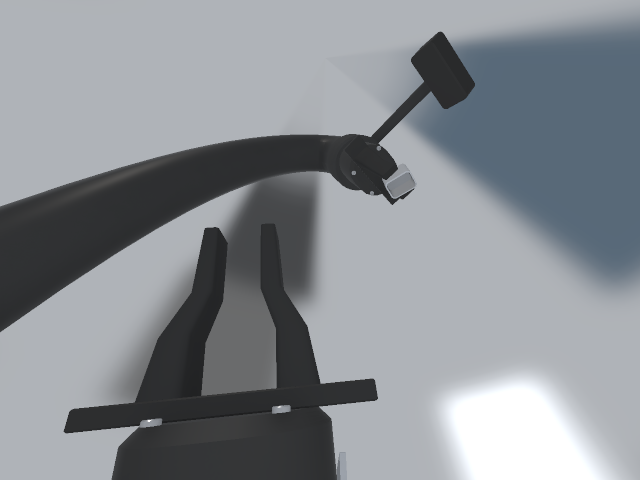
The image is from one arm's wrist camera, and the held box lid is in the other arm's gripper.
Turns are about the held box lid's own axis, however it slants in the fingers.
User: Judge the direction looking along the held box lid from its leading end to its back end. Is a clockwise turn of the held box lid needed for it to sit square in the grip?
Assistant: No
